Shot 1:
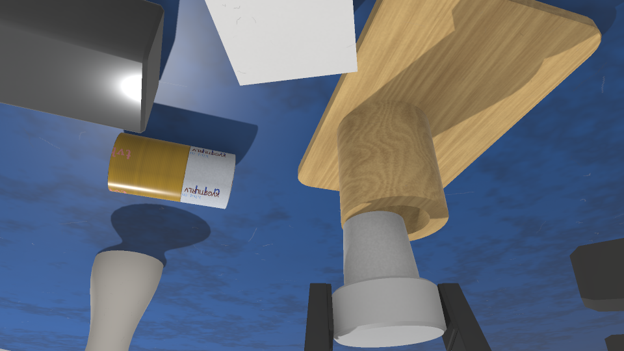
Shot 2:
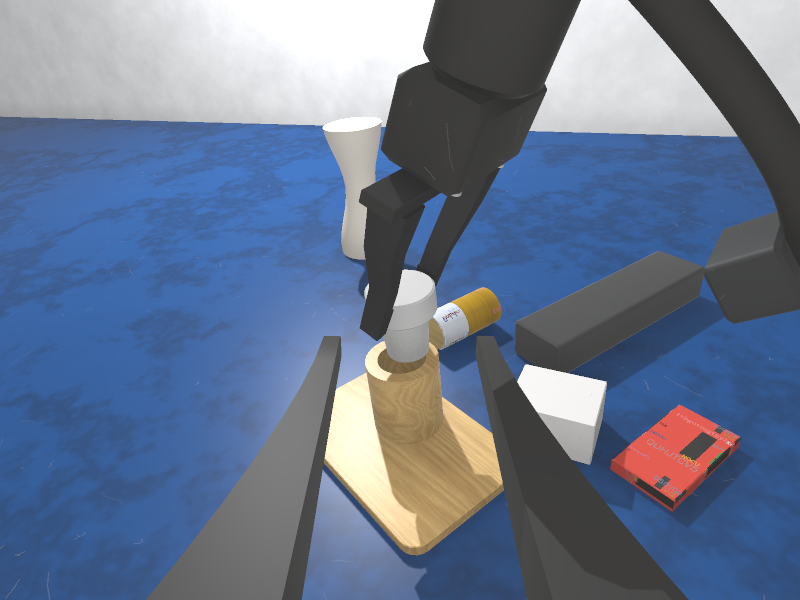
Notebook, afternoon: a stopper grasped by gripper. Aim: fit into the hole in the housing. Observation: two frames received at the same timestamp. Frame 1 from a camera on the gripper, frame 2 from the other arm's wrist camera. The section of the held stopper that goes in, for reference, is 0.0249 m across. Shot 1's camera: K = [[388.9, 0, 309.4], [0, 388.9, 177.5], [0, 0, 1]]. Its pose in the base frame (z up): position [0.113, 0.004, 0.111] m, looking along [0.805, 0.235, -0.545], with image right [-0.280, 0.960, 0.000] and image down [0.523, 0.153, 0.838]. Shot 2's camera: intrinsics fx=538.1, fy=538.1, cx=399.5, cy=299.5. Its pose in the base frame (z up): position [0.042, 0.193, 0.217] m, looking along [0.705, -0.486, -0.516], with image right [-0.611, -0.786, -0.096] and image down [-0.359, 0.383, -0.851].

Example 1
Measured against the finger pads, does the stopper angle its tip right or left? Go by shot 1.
left

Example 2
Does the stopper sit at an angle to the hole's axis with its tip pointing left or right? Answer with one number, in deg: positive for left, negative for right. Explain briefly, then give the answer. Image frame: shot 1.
Tip at (373, 225)
30 mm back along its center line: (385, 309)
If it were straight, that would be at (381, 309)
The difference has a component of 3.9 px right
At about 3.15 px/mm, that's 3.9 / 3.15 = 1.2 mm
Its tail end leans asin(1.2 / 30) = 2° that way, so its tip points left
Answer: 2
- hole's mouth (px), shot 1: (393, 222)
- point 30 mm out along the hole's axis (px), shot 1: (404, 306)
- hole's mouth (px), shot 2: (401, 358)
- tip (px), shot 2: (408, 348)
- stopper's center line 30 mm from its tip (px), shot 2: (401, 301)
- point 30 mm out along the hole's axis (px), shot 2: (395, 309)
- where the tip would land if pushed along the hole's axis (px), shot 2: (408, 349)
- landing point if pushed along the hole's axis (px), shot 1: (373, 223)
